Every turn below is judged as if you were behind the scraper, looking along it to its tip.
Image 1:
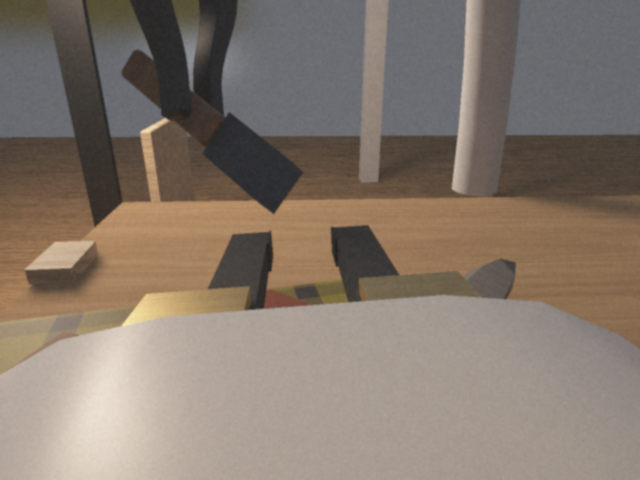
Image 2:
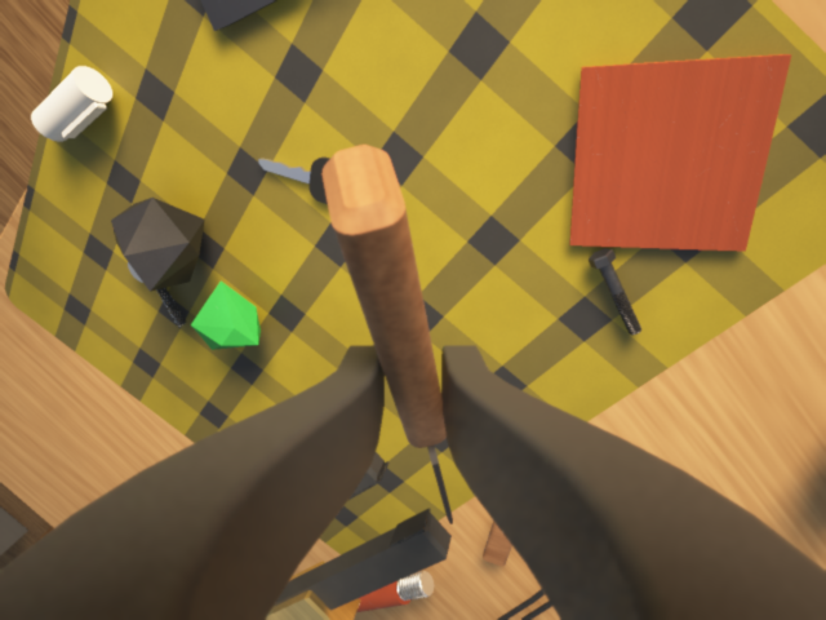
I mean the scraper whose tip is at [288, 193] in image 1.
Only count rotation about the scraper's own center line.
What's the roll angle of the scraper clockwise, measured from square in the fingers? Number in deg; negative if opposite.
-12.8

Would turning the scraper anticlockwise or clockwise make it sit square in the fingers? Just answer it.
clockwise
